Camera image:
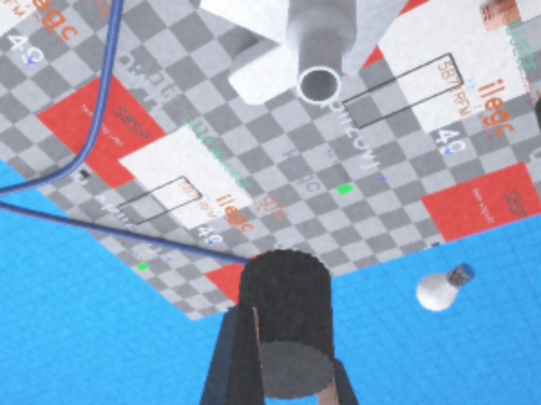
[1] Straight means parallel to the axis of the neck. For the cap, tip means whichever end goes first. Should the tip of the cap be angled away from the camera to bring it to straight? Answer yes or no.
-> no

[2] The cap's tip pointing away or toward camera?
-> away

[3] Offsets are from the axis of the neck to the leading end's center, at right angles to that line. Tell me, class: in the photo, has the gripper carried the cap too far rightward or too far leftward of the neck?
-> It has carried it too far leftward.

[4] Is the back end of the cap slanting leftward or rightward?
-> It slants rightward.

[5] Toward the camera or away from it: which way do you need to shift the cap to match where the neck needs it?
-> Away

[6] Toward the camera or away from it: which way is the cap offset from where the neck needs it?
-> Toward
